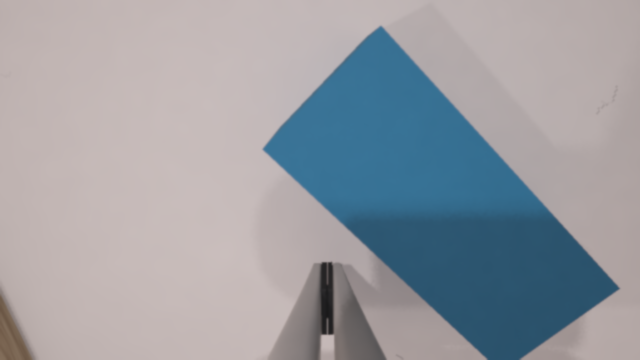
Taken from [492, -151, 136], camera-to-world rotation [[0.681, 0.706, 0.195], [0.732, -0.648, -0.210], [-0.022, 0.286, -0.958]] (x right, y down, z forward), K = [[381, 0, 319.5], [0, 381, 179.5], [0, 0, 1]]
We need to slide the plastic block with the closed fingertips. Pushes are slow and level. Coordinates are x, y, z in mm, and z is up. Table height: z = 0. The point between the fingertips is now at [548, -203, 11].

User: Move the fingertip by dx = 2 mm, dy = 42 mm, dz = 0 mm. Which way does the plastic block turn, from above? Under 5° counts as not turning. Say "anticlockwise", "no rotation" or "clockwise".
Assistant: anticlockwise

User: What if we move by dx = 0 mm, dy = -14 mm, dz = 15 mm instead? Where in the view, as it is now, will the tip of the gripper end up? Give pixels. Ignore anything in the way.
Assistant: [297, 332]

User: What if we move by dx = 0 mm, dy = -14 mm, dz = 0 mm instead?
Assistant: [299, 304]
